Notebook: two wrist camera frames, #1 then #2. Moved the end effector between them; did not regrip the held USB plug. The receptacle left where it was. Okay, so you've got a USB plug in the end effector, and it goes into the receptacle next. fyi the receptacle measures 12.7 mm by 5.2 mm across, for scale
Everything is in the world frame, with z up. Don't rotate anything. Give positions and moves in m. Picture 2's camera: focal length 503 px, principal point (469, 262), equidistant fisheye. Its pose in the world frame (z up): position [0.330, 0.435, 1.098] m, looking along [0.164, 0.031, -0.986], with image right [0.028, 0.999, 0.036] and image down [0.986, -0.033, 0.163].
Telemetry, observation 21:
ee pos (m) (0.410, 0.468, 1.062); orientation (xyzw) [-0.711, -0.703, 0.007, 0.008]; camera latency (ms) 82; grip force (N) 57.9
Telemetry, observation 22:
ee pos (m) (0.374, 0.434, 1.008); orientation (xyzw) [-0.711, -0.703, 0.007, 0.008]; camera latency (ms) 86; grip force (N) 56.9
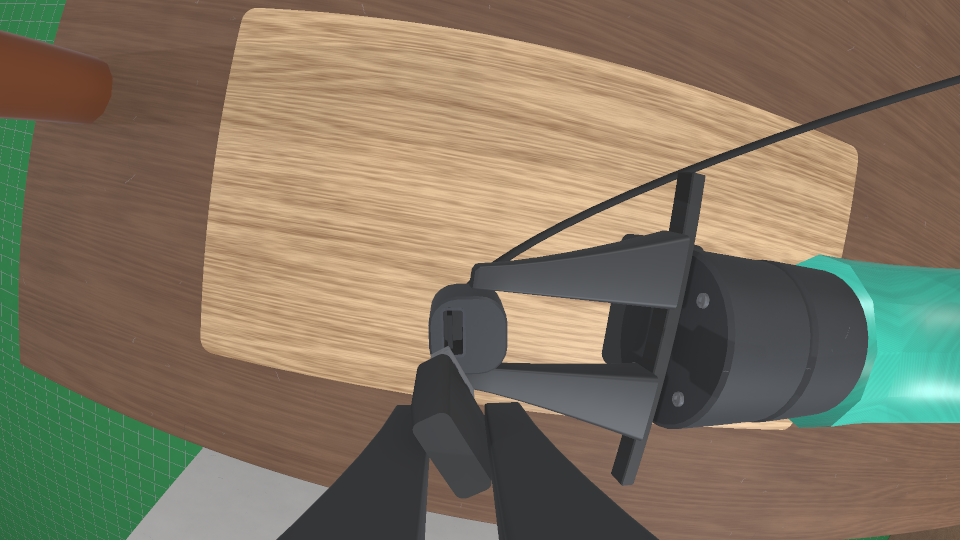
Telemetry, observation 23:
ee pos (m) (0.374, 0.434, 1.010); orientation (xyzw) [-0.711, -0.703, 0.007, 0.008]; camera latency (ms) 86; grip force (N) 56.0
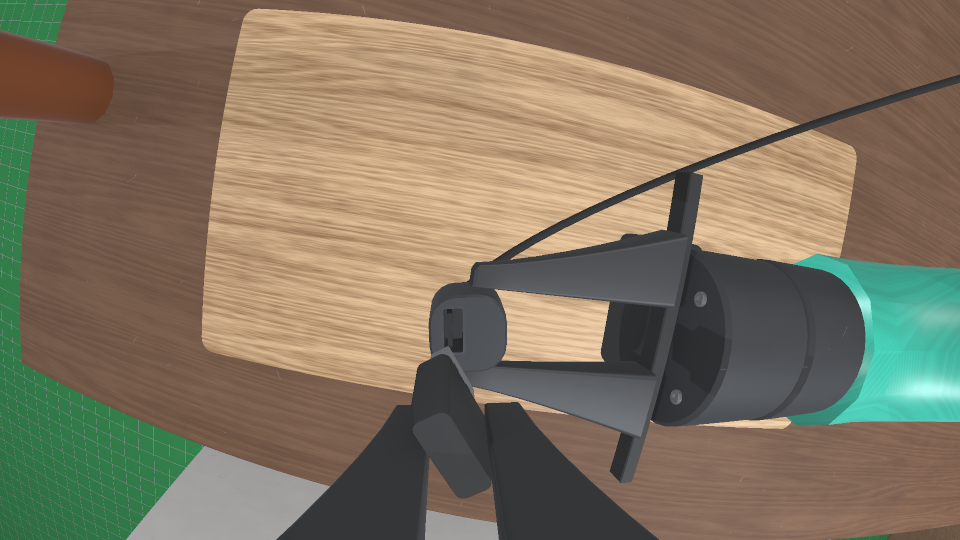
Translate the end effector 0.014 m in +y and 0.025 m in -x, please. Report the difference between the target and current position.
(-0.025, 0.014, 0.000)
